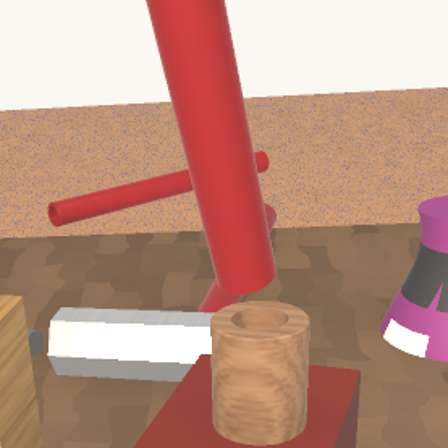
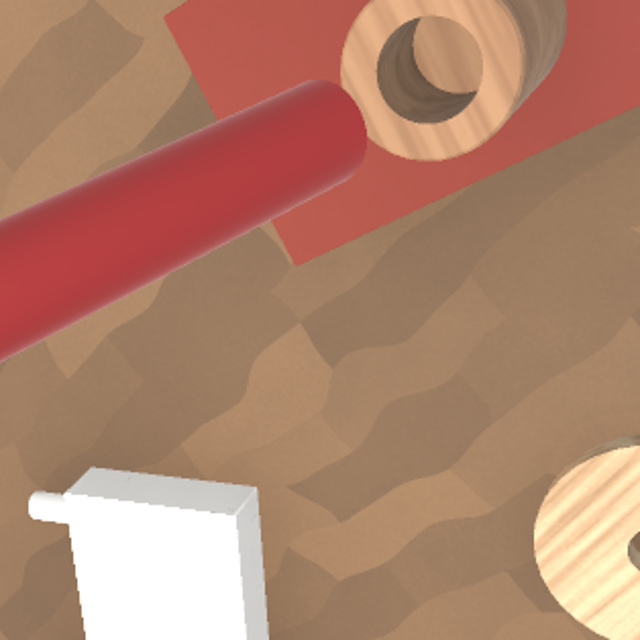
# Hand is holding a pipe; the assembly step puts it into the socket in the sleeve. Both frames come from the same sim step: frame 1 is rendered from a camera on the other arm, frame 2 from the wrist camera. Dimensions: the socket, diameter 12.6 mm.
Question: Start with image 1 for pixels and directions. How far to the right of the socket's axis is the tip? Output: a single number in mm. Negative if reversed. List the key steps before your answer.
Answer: Tip at (246, 275), socket at (259, 318)
Gap along the axis ≈ 13.6 mm
Pushed straight in, it lands at (246, 335)
Its miss has a component of 13.1 px left
Scale that way ≈ 4.64 px/mm
Offset = 13.1 / 4.64 = 2.8 mm
Final answer: -2.8
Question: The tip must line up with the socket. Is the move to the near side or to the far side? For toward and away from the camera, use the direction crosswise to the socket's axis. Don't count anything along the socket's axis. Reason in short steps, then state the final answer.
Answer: Image 1: tip at (246, 275), socket at (259, 318)
Image 2: tip at (322, 132), socket at (428, 70)
Let g be the gap along the axis, d the offset away from image 1's camera, and s the offset to the right in image 1
s ≈ -2.8 mm
In image 1 it looks 8.9 mm out along the axis: 0.92 g + 0.4 d = 8.9
In image 2 it looks 12.9 mm out along the axis: 0.31 g - 0.95 d - 0.06 s = 12.9
Solving: g = 13.6 mm, d = -9.0 mm
Final answer: Far side
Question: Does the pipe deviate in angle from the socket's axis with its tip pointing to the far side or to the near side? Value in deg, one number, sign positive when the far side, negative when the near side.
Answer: 16
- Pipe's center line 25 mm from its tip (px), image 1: (222, 168)
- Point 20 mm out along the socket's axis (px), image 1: (260, 230)
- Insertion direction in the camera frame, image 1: [0.06, 0.87, 0.48]
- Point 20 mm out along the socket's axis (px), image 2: (379, 111)
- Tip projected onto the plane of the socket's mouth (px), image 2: (358, 105)
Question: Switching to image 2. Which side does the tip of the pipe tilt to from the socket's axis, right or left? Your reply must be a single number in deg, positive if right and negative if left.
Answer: 18
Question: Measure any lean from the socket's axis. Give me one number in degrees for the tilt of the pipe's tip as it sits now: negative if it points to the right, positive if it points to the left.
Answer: -18°
